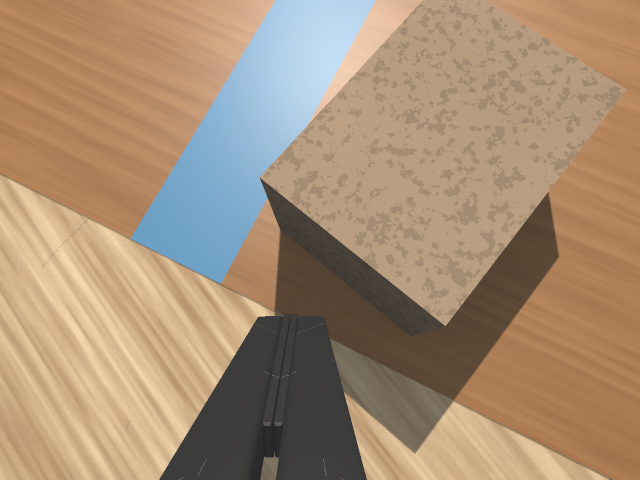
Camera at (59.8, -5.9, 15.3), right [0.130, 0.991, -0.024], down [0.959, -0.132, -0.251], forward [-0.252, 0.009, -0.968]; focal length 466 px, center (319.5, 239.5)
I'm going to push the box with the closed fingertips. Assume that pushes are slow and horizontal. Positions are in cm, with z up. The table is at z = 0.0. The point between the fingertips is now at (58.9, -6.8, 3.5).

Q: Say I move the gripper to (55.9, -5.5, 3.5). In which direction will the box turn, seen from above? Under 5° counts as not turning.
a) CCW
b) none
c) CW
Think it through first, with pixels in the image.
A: The push goes from (291, 326) to (328, 208).
In the image, it goes mostly up.
The center of mass is at (427, 170). Projected to the push's height, it's at (435, 153).
The push's line passes left of the center of mass.
Pushing up, left of the center of mass, turns it clockwise.
Answer: c
